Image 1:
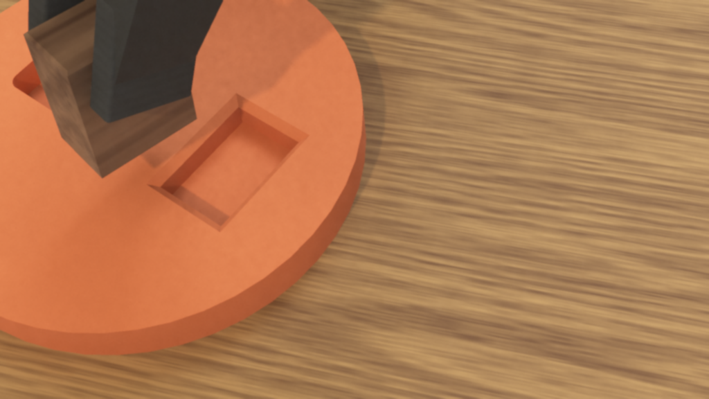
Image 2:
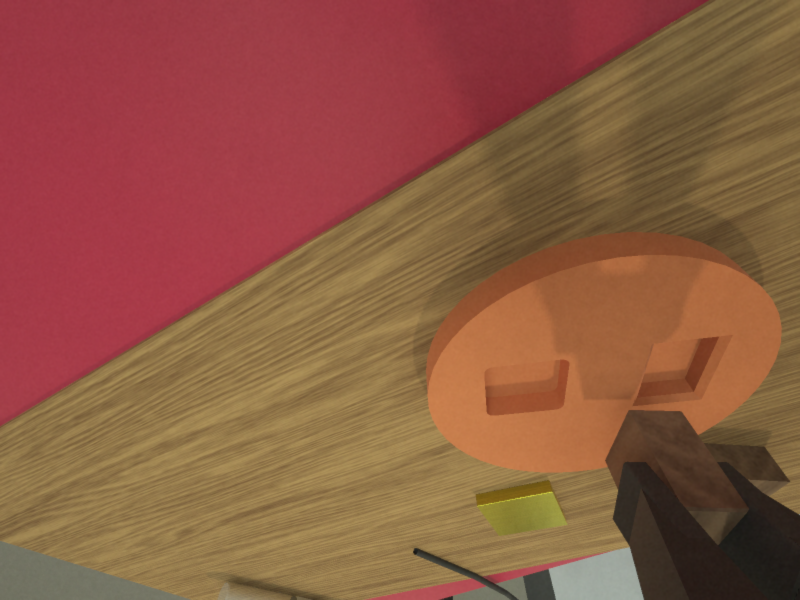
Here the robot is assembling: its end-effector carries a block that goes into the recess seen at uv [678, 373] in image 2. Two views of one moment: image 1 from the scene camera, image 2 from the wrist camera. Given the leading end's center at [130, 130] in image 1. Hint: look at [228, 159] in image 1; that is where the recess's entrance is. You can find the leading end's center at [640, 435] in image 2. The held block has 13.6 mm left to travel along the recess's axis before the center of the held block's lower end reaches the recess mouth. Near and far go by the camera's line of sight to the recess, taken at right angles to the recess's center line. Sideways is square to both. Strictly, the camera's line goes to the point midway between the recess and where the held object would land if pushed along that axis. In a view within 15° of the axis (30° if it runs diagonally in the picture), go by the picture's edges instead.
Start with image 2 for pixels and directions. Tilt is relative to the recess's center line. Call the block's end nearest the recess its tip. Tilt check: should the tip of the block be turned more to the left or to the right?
right
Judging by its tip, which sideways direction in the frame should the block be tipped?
Right
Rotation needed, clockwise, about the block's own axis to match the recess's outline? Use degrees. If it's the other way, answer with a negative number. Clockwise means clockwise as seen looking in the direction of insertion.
-10
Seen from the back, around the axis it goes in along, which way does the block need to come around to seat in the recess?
Counterclockwise
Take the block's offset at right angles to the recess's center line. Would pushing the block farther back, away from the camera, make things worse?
Yes
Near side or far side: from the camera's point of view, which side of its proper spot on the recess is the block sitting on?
Far side
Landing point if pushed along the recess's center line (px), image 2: [623, 400]
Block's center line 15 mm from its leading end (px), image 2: [663, 478]
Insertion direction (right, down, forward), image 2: [0.00, -0.64, 0.76]
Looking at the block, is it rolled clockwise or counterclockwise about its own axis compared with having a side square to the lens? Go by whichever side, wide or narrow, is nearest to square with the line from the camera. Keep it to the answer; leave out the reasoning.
Clockwise
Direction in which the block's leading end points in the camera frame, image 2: [0.02, -0.56, 0.83]
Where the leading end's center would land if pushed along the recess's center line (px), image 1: [145, 165]
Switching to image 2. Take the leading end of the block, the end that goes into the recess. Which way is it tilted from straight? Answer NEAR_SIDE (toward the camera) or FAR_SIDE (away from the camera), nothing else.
FAR_SIDE
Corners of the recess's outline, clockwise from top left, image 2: [657, 347], [723, 340], [696, 396], [639, 402]
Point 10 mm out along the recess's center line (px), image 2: [695, 399]
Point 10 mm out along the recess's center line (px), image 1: [220, 133]
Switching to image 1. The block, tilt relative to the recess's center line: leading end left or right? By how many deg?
Left, 5°
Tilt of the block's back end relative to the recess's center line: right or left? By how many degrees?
Right, 5°
